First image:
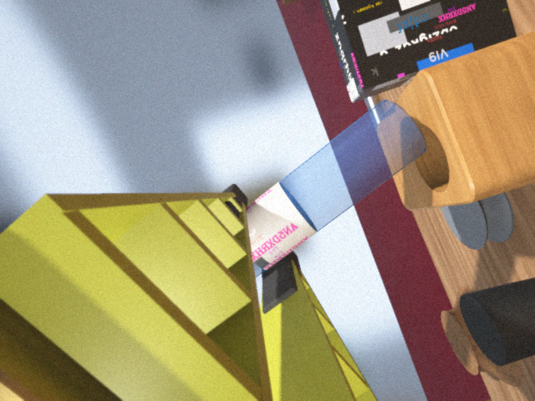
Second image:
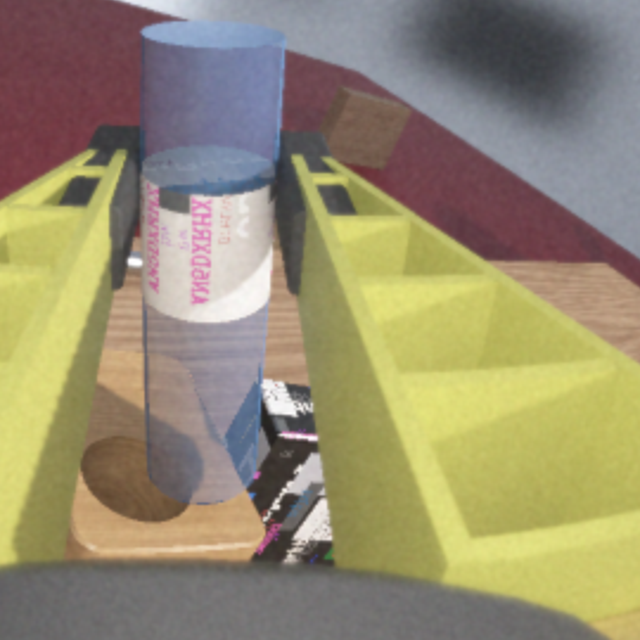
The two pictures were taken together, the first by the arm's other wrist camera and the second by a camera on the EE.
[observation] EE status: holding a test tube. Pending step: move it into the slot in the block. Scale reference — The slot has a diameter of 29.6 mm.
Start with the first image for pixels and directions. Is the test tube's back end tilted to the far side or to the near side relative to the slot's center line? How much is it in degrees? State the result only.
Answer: Far side, 4.5°
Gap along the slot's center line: 4.5 mm
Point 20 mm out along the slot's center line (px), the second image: [163, 425]
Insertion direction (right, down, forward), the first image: [0.95, -0.31, -0.07]
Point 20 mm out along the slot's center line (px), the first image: [381, 174]
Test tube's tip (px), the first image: [404, 125]
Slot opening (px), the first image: [428, 158]
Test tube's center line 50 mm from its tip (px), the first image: [309, 198]
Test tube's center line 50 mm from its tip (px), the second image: [204, 311]
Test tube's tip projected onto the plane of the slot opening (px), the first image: [415, 121]
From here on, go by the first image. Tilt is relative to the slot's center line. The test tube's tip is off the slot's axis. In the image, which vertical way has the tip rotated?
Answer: Up
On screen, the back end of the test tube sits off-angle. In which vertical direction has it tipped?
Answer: Down
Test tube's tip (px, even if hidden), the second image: [201, 468]
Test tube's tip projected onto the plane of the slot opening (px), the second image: [195, 479]
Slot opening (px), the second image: [137, 477]
